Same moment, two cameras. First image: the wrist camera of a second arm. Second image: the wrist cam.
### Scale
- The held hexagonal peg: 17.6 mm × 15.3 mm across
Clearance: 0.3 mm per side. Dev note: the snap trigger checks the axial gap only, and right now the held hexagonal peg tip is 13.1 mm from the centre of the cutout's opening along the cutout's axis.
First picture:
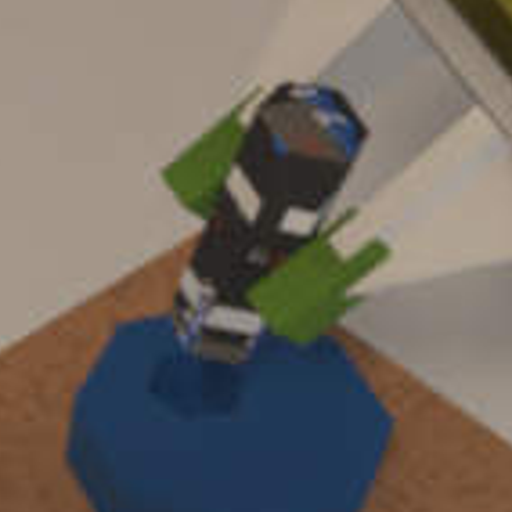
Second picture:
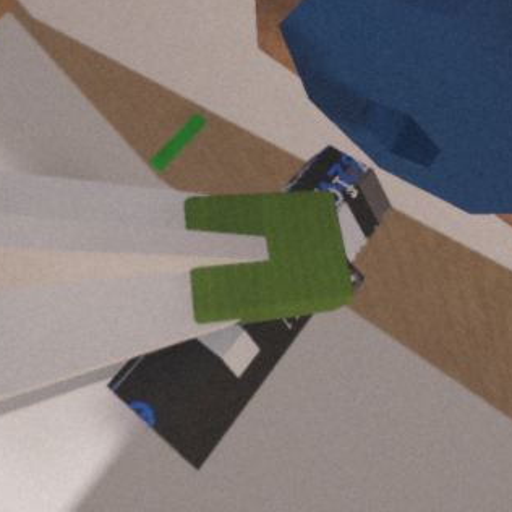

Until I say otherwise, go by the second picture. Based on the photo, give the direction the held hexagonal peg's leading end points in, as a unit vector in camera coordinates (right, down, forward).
[0.59, -0.63, 0.51]
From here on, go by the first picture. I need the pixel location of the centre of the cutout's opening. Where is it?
(197,382)
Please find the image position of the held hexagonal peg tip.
(216,324)
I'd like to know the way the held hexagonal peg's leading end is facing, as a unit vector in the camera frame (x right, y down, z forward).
[-0.21, 0.54, 0.82]
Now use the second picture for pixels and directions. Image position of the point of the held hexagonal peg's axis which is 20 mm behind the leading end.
(279,267)
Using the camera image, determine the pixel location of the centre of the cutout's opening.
(398,134)
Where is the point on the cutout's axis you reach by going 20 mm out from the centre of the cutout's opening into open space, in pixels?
(334,218)
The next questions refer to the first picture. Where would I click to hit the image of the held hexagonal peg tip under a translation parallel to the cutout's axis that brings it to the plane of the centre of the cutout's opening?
(203,378)
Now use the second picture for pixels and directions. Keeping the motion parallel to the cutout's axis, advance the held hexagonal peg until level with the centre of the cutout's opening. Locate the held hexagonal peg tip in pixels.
(390,128)
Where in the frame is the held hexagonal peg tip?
(349,182)
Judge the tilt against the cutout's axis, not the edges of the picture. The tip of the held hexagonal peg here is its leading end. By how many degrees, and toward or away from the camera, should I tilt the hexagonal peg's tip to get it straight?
10.3 degrees, toward the camera.
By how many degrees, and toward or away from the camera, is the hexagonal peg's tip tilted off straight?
10.3 degrees, away from the camera.
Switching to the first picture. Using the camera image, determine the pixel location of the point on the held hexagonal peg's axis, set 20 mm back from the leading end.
(253,246)
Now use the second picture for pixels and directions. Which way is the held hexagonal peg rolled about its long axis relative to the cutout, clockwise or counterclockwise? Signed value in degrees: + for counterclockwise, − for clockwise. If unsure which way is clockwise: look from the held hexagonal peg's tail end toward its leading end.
-17.2
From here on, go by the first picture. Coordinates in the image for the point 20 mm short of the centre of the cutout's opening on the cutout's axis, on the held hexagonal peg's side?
(215,298)
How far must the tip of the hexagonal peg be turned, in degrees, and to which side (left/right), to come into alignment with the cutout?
8.8 degrees, right
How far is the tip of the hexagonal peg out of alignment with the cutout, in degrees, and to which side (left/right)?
8.8 degrees, left
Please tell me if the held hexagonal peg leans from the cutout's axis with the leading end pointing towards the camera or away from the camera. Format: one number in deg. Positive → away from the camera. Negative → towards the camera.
5.5
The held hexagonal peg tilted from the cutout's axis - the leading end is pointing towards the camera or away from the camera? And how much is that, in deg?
5.5° away
